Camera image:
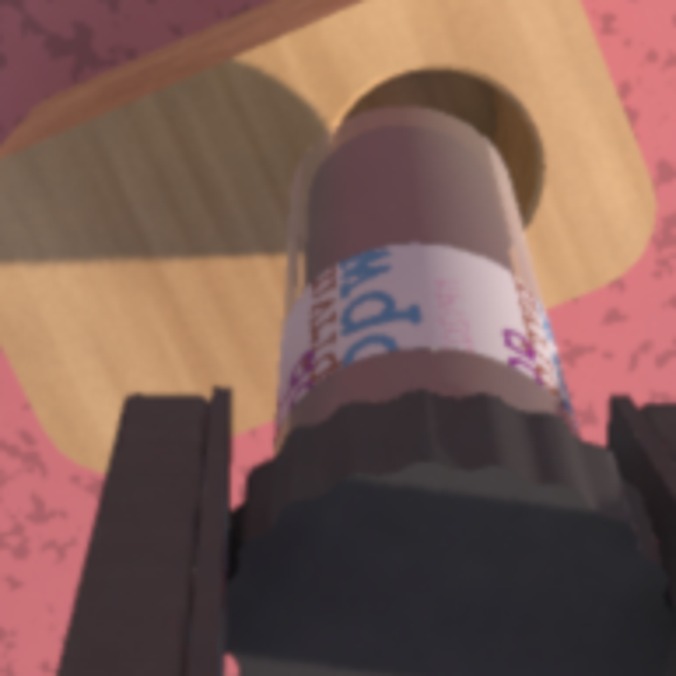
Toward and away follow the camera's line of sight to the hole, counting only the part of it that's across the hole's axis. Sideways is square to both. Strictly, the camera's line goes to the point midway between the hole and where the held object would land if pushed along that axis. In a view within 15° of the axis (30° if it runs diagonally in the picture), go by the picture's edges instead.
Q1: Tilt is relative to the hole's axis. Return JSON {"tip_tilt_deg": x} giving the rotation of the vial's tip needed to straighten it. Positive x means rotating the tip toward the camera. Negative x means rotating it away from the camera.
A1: {"tip_tilt_deg": -11}

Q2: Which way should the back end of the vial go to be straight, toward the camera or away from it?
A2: Toward the camera, by 11°.

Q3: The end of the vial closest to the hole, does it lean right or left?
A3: It leans right.

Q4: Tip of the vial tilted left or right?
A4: Right

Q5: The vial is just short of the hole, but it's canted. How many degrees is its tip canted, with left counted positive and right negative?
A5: -9°

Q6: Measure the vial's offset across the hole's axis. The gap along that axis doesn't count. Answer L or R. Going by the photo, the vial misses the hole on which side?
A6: L

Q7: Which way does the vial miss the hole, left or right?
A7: left

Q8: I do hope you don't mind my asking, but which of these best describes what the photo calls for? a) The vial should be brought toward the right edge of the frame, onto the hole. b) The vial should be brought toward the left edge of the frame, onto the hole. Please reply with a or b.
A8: a

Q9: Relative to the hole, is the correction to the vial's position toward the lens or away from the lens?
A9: Away from the lens
